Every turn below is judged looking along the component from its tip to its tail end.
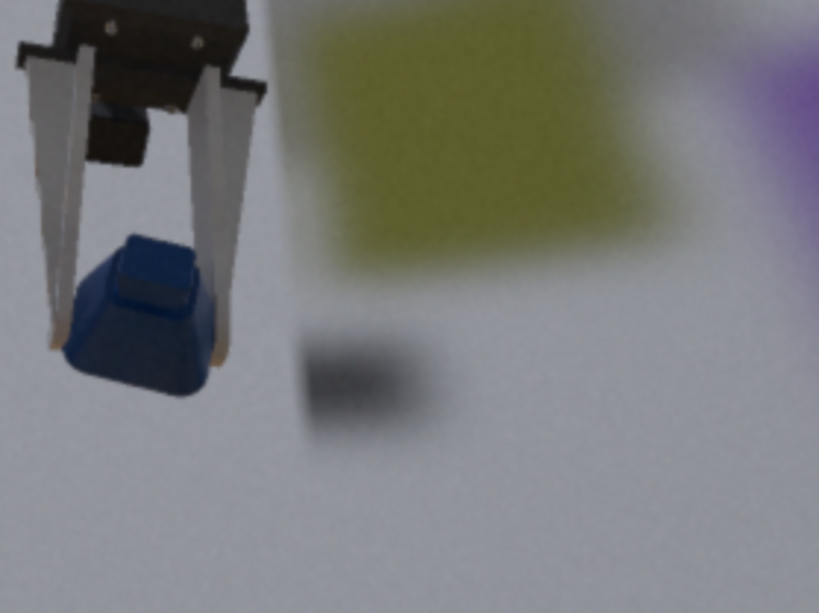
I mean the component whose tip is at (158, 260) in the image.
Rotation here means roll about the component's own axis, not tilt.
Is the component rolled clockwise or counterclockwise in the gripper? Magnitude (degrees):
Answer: clockwise, 11.4°

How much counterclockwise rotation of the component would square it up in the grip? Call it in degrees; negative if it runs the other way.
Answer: 11.4
